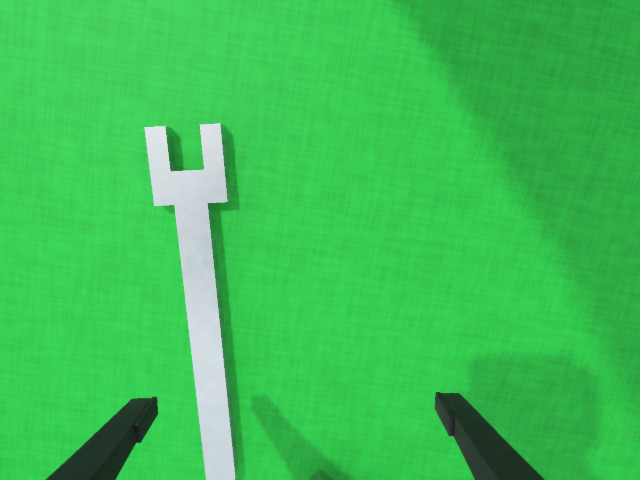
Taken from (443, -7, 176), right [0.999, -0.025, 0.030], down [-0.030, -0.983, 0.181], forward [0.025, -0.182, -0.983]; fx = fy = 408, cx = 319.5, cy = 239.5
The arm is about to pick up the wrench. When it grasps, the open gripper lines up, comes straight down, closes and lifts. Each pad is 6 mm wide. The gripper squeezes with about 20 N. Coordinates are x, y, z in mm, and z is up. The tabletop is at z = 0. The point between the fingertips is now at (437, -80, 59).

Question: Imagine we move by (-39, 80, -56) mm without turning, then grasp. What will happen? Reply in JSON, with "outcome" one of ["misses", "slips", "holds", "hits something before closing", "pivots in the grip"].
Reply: {"outcome": "holds"}
